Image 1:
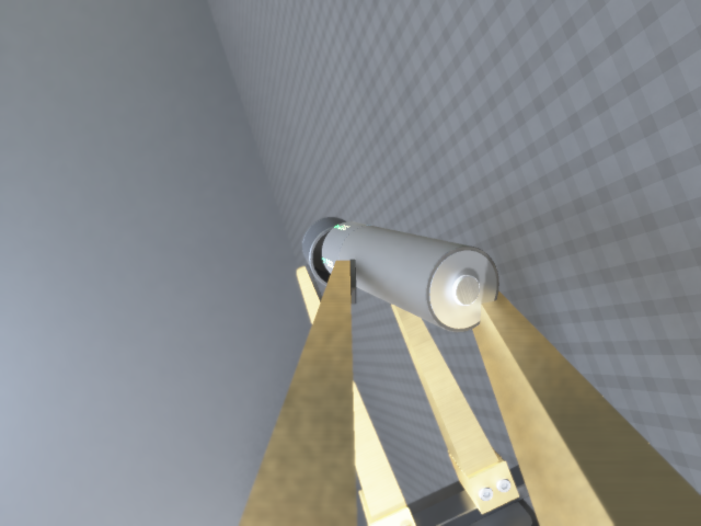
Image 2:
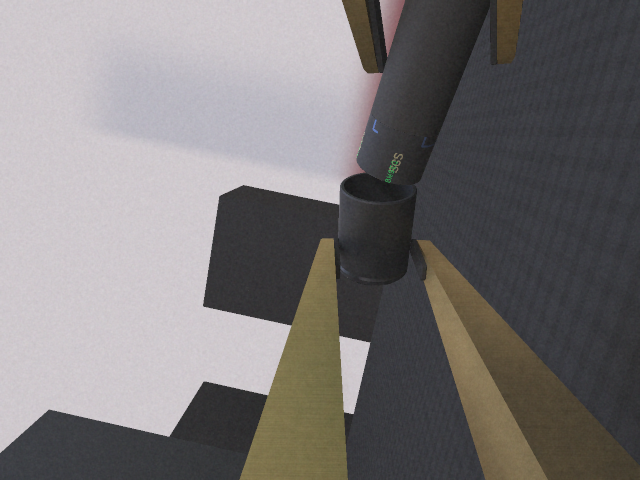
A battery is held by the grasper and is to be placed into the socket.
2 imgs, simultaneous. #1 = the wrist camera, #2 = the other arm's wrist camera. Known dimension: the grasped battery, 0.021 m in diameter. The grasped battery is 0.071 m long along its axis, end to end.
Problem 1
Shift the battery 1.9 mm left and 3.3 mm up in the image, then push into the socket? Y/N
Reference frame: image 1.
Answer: No. That move goes the wrong way. Tilt the battery's back end 13.3 degrees left, pivoting on its tip. Shift the battery 1.9 mm left and 3.3 mm down in the image. Then push it straight in.
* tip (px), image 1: (349, 250)
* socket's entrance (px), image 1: (341, 257)
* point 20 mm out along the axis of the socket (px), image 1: (351, 268)
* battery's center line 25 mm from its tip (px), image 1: (380, 261)
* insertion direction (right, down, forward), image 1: [-0.16, -0.18, 0.97]
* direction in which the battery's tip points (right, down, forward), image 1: [-0.39, -0.15, 0.91]
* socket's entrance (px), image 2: (378, 186)
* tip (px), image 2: (388, 168)
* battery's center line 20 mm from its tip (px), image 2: (409, 107)
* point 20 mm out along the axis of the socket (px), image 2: (383, 123)
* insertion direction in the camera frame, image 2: [-0.01, 0.86, 0.51]
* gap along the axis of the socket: 5.1 mm
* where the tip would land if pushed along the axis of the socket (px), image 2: (387, 183)
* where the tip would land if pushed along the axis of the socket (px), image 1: (346, 248)

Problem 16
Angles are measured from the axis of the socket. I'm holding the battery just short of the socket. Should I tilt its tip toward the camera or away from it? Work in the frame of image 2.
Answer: Toward the camera.

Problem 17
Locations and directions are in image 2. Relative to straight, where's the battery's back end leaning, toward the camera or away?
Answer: It's leaning toward the camera.
